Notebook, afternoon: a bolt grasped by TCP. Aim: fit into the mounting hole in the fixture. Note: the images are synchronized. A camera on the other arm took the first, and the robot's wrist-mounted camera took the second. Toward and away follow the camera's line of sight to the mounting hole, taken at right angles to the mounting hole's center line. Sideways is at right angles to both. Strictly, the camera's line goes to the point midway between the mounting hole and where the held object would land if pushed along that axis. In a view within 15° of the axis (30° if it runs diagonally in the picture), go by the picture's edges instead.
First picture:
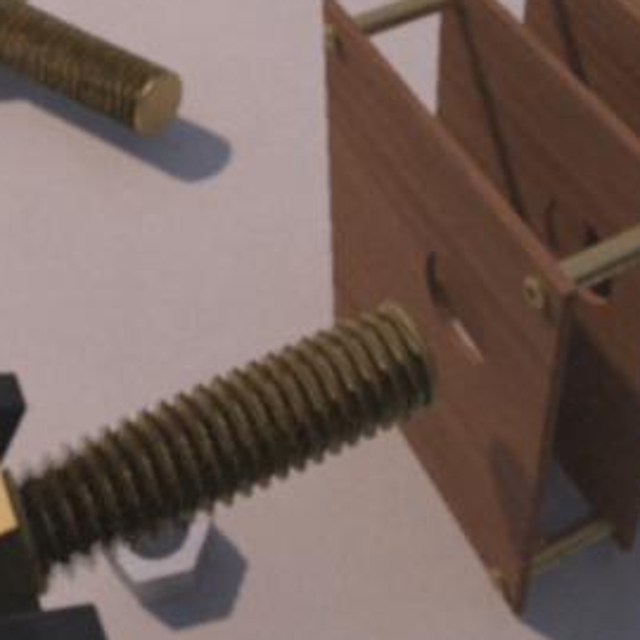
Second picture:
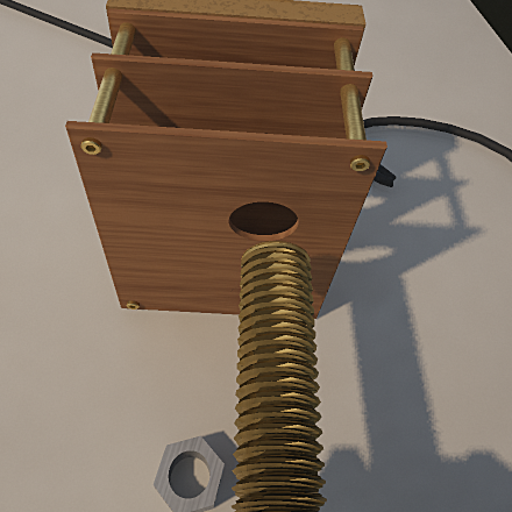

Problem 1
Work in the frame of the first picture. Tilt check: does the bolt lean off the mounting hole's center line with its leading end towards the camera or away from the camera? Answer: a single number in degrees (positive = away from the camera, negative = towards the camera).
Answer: 1
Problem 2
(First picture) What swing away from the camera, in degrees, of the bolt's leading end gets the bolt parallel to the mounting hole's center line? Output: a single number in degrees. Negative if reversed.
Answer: -1
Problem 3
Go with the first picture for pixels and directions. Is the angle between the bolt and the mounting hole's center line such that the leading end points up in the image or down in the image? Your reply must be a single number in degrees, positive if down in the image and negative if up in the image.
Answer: 1
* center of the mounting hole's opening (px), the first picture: (455, 307)
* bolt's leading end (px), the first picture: (412, 353)
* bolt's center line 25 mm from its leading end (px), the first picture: (281, 413)
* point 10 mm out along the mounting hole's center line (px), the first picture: (406, 330)
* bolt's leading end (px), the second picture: (275, 258)
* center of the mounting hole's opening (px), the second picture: (263, 222)
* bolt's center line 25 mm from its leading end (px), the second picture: (276, 345)
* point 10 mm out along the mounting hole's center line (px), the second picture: (263, 252)
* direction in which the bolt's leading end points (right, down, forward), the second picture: [0.03, -0.75, 0.66]
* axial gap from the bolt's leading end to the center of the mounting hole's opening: 11.0 mm
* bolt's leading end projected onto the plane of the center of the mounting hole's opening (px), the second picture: (275, 226)
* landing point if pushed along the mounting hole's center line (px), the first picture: (465, 328)
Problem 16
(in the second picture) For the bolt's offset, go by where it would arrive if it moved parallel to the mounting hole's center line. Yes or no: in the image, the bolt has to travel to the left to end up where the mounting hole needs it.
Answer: Yes
